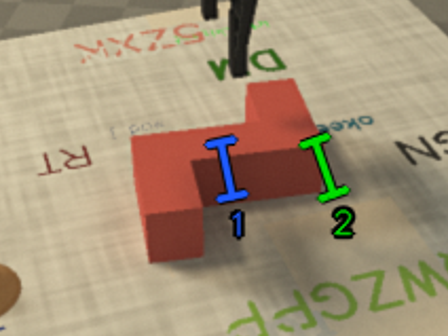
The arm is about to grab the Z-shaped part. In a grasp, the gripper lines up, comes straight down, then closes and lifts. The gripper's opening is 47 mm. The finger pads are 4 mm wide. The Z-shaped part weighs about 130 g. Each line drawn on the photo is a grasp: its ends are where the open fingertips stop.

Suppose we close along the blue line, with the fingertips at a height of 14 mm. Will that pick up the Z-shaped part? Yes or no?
Yes
